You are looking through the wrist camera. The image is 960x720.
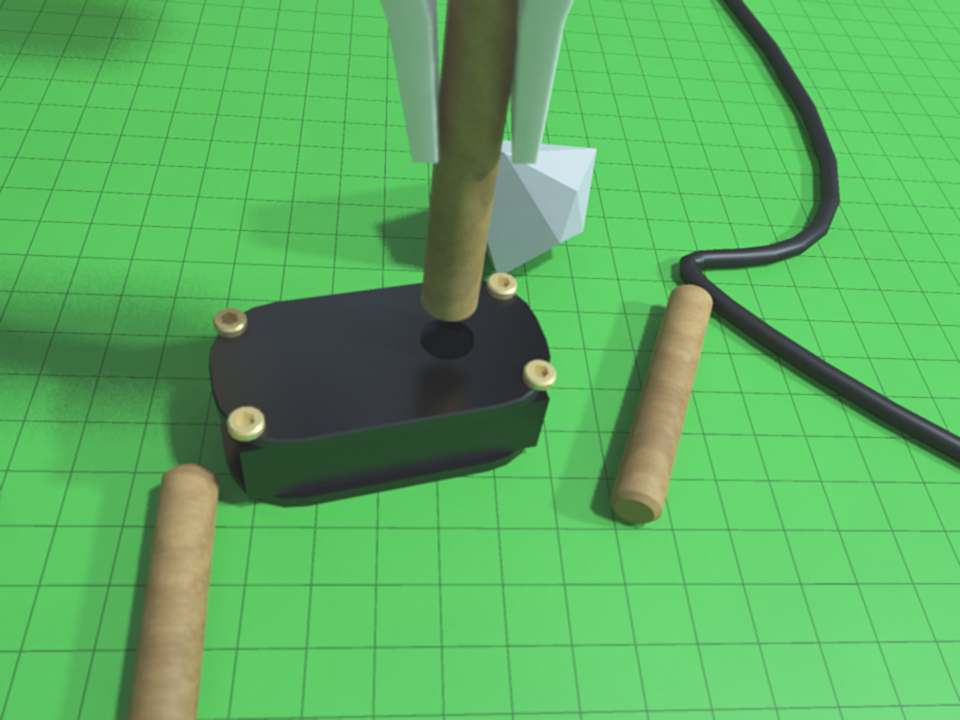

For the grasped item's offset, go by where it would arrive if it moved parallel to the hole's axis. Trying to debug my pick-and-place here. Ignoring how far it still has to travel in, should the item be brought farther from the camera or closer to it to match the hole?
Farther
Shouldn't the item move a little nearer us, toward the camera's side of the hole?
No
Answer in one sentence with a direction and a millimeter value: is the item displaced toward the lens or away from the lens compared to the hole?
It is displaced 1 mm toward the lens.
